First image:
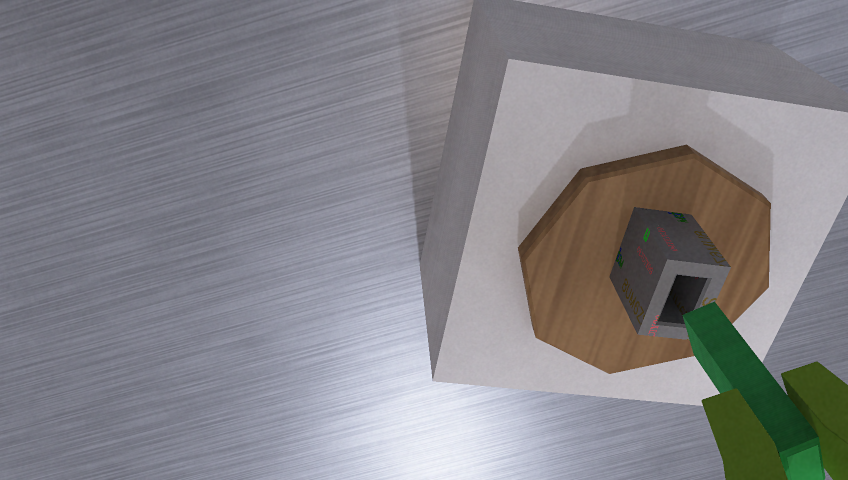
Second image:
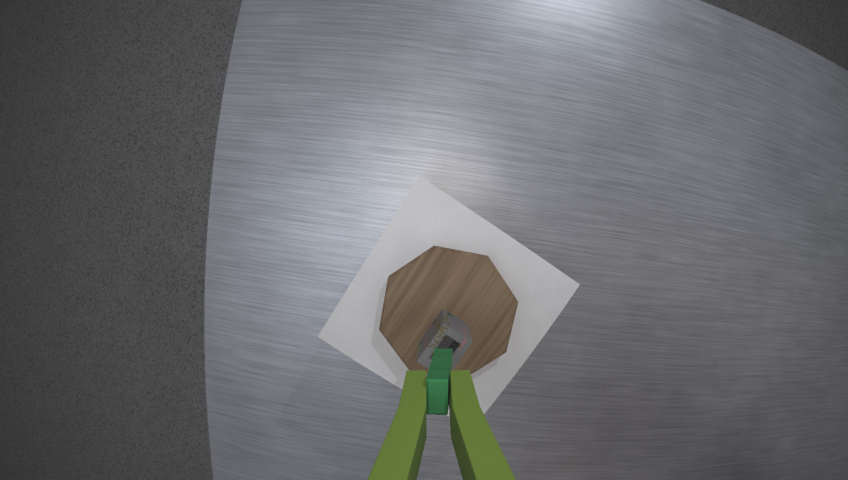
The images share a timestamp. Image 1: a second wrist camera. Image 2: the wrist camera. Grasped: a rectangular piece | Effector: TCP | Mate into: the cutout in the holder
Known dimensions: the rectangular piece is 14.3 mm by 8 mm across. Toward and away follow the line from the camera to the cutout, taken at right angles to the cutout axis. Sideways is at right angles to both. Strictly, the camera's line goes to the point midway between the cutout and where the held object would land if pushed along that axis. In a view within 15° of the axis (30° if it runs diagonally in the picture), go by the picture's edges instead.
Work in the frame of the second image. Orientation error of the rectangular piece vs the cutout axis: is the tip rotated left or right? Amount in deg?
Right, 4°

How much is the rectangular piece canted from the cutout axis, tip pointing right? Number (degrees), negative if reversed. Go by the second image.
+4

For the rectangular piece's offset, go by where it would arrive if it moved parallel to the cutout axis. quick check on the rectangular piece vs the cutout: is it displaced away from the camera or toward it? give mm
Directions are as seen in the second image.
away from the camera, 0.8 mm

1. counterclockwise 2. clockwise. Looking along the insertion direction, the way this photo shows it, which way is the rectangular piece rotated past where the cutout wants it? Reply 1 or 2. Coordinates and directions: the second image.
1

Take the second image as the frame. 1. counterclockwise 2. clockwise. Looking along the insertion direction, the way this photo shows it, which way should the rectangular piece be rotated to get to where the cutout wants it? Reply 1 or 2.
2

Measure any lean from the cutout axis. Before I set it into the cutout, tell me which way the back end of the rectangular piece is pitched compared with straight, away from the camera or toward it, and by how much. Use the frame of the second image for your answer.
Toward the camera by 5°

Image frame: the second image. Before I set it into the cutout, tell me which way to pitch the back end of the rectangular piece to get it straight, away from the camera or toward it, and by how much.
Away from the camera by 5°
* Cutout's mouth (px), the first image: (683, 301)
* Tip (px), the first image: (702, 326)
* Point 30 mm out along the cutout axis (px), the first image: (731, 380)
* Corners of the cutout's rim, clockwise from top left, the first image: (677, 276), (708, 279), (688, 326), (658, 322)
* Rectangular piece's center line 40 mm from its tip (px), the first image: (794, 454)
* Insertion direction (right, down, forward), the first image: [-0.07, -0.52, 0.85]
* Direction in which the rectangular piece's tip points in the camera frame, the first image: [-0.17, -0.56, 0.81]
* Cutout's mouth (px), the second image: (444, 351)
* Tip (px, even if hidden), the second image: (443, 362)
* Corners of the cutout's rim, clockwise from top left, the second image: (445, 335), (460, 344), (443, 367), (429, 359)
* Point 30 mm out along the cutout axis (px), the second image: (445, 377)
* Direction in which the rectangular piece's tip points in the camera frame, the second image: [0.09, -0.03, 1.00]
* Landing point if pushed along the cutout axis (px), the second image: (443, 353)
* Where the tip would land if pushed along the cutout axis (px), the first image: (684, 298)
